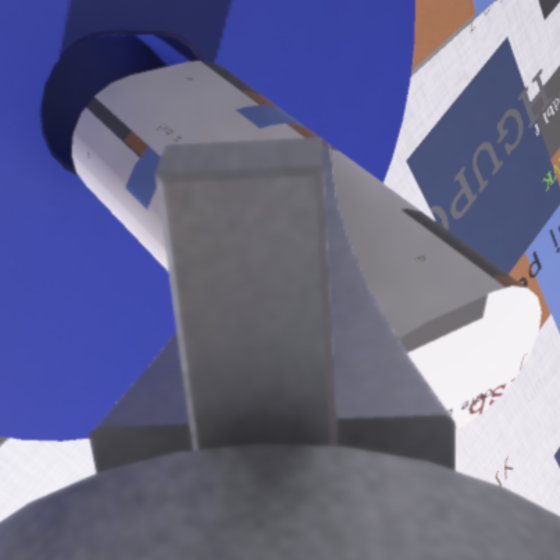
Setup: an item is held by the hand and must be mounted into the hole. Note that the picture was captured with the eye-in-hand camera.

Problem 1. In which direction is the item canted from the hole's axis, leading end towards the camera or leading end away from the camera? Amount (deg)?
0°
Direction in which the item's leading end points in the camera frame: [-0.58, -0.50, 0.64]
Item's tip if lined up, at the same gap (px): (165, 117)
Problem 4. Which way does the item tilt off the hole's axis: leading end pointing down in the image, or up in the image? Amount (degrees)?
13° up
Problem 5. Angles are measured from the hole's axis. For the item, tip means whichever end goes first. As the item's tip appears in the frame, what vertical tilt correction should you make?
Tip tilted down
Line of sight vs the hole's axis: 36°
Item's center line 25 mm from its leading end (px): (227, 187)
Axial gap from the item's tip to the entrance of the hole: 12.0 mm
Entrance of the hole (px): (132, 105)
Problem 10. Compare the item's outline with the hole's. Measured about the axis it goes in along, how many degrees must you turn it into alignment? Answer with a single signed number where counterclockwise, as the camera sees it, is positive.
-13 degrees
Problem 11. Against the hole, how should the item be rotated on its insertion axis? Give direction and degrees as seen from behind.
Clockwise 13°
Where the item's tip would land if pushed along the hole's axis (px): (127, 116)
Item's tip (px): (161, 129)
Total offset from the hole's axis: 2.6 mm
